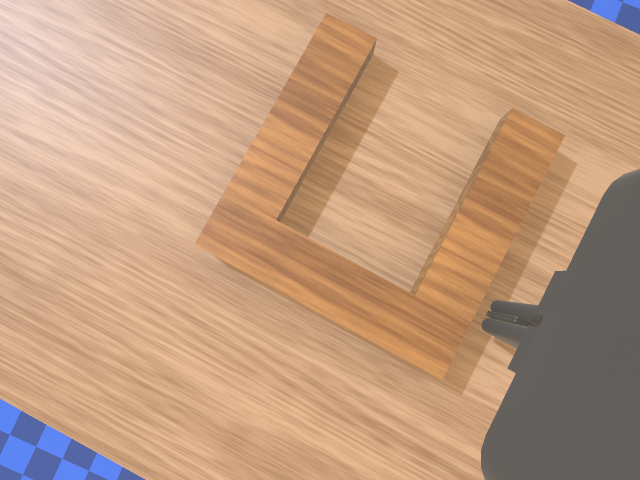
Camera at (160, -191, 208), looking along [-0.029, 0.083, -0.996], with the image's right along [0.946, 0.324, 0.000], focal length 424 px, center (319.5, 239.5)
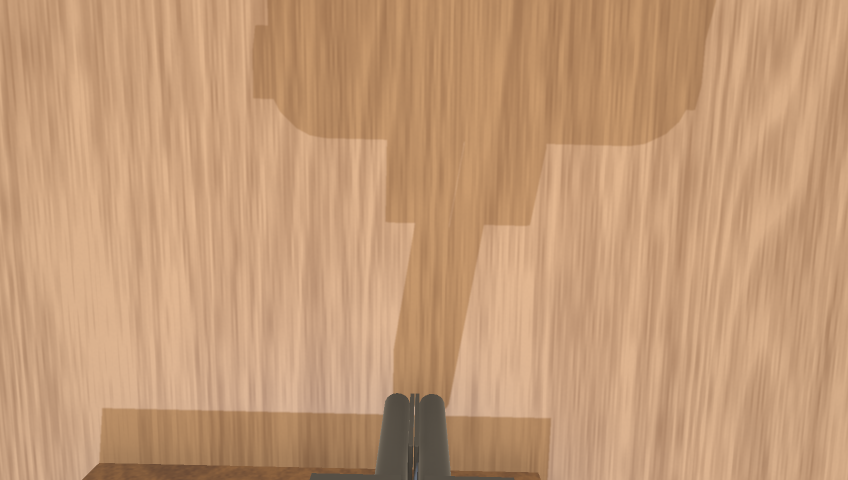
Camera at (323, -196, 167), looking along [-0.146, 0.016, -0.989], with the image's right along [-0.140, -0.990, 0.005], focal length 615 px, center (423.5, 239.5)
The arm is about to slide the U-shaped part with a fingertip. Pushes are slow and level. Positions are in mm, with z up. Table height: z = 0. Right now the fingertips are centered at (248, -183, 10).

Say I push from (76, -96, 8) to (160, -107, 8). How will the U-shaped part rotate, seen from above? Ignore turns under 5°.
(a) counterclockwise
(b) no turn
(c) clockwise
c
